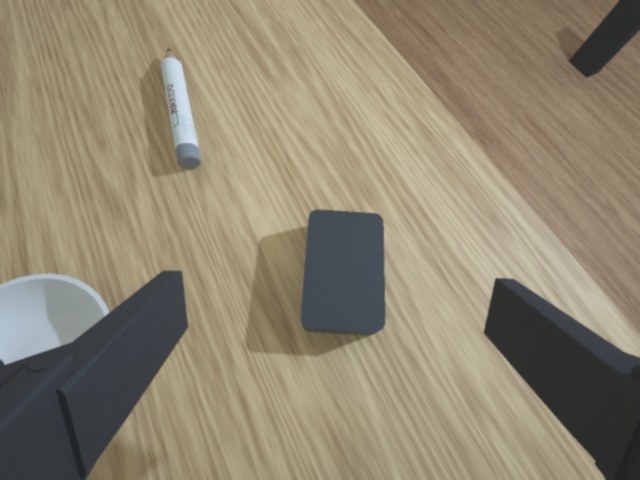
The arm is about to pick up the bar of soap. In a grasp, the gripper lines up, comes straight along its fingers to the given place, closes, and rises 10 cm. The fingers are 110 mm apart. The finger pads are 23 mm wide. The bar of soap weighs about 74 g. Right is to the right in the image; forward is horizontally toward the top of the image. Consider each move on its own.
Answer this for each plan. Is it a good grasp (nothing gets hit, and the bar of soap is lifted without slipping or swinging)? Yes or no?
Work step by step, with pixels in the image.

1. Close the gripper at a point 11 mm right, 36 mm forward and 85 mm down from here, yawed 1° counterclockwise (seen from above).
Open fingertips: [258, 272] and [426, 273]
Their height above the table: 17 mm
Way in: clear.
The fingers overlap it by 17 mm from their tips.
Width at the pads: 52 mm
Once gripped, the pads press on it about 5° from head-on.
Weight: about 74 g
Center of mass: [342, 271]
The pads can hold that.
Answer: Yes

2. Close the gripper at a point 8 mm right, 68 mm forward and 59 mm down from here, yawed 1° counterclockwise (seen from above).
Open fingertips: [251, 209] and [430, 212]
Their height above the table: 44 mm
Way in: clear.
Between the pads: nothing. They close 17 mm short of it.
Answer: No

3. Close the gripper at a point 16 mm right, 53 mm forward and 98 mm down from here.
Open fingertips: [270, 254] and [424, 258]
Their height above the table: 4 mm
Way in: a finger hits the table at [424, 274].
Answer: No
